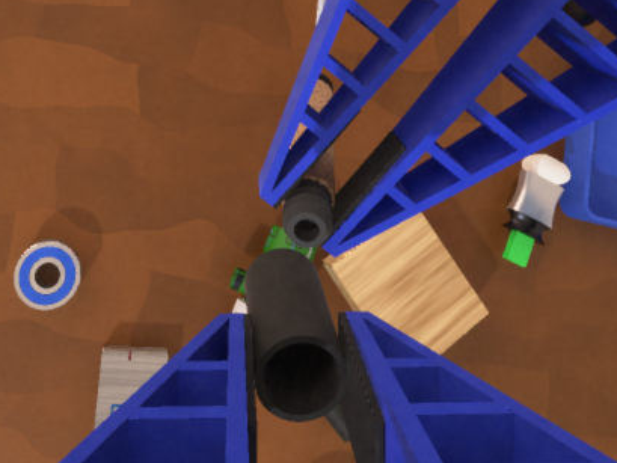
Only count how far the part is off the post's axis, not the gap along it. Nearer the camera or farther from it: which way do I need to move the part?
Farther from it.

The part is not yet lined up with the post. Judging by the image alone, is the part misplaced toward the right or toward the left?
Toward the left

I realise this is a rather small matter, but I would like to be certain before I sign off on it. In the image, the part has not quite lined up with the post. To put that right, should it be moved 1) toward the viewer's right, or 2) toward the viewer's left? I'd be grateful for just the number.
1

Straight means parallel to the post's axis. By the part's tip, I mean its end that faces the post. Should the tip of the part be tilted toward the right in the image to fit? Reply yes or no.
yes

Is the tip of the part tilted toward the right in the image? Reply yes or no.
no

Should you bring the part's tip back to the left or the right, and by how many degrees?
The right, 9°

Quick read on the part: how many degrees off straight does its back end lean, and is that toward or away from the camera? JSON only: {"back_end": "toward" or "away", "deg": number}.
{"back_end": "toward", "deg": 7}

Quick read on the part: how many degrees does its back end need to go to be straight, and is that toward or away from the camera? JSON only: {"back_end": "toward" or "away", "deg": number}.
{"back_end": "away", "deg": 7}

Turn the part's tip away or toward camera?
toward
